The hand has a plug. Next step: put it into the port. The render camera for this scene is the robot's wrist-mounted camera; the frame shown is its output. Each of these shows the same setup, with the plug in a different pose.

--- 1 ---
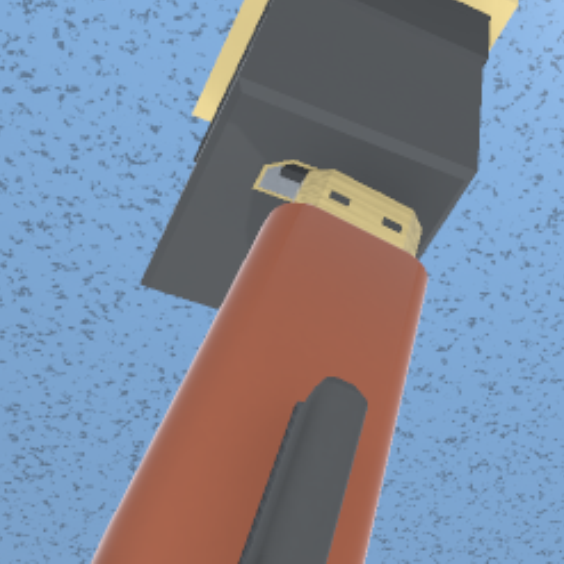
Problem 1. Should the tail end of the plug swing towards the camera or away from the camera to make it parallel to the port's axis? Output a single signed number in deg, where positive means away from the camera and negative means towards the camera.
5.1
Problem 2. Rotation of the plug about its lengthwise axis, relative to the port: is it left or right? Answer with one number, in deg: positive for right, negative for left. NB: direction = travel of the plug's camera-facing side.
3.0
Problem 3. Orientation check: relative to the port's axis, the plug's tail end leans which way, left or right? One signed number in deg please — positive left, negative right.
5.2

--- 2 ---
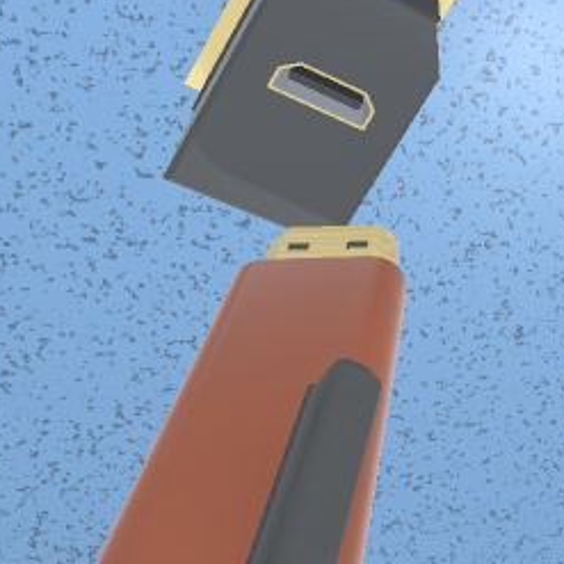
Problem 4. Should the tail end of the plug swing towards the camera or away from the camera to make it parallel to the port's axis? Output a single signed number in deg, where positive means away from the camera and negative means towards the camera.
2.7
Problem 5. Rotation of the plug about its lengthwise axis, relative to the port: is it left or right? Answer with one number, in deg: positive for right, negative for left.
-31.6
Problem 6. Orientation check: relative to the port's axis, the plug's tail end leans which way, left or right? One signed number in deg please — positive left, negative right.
5.7
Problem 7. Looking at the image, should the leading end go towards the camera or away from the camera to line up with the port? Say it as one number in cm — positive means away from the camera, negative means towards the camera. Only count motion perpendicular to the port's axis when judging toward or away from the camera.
-0.15
